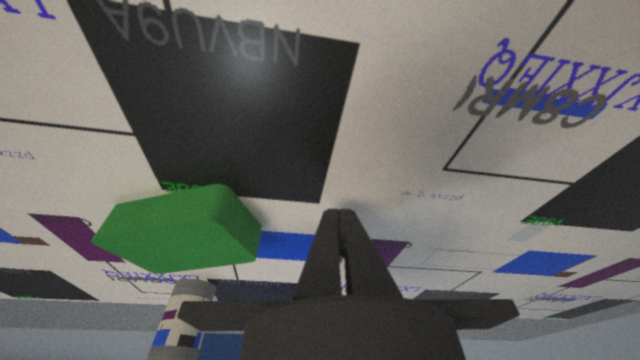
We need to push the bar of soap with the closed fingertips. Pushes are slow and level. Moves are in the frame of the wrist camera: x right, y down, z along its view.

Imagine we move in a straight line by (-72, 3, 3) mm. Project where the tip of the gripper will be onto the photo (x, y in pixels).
(211, 218)

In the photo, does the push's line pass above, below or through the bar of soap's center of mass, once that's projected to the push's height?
Above it

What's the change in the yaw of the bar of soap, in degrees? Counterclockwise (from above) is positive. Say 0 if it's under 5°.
11

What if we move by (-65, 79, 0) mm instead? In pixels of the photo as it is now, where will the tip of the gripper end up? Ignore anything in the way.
(221, 355)

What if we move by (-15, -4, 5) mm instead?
(312, 204)
